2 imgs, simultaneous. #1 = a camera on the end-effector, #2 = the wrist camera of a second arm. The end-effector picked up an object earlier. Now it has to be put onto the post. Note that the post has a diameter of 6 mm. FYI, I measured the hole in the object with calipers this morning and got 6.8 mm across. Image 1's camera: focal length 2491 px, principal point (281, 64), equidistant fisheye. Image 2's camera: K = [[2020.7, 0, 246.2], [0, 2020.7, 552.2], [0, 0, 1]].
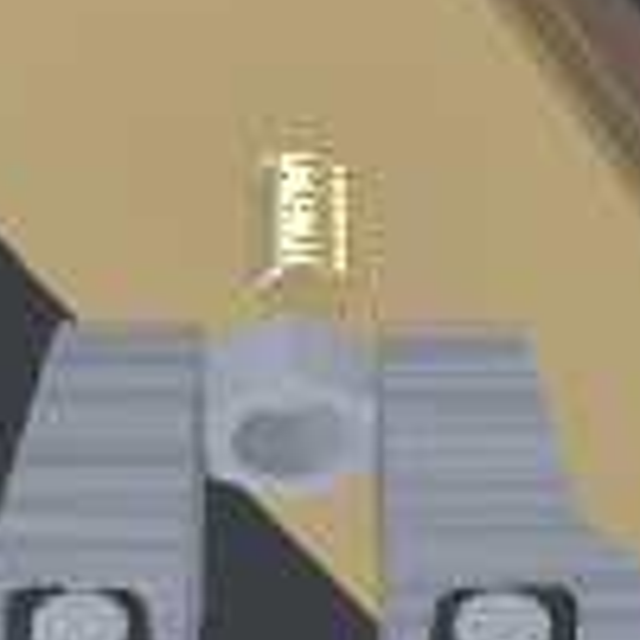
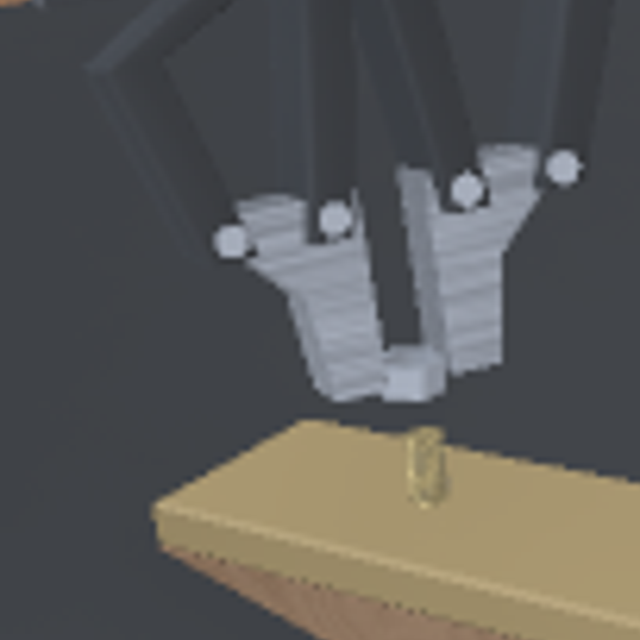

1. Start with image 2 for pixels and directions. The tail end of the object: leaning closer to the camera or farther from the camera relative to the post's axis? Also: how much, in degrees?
2 deg farther
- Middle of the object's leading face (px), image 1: (285, 372)
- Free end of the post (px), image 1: (302, 298)
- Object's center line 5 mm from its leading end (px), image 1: (292, 438)
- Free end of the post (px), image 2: (423, 434)
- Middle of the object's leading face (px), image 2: (409, 390)
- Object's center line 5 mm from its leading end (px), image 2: (408, 359)
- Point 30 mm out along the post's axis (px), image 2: (401, 243)
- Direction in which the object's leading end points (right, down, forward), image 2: [0.07, 0.91, 0.40]
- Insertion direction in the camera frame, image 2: [0.14, 0.90, 0.42]
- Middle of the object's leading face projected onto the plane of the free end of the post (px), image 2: (414, 433)
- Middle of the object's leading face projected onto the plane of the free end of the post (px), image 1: (285, 286)
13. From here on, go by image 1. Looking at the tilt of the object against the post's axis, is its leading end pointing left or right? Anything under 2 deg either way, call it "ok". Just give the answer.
Left
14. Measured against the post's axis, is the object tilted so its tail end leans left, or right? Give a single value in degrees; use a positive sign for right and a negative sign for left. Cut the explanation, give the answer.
4
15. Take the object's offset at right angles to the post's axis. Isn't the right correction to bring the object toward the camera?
No
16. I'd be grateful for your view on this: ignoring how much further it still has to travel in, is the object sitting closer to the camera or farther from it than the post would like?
closer
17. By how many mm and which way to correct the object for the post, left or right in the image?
1 mm right
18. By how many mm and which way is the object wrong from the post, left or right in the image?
1 mm left
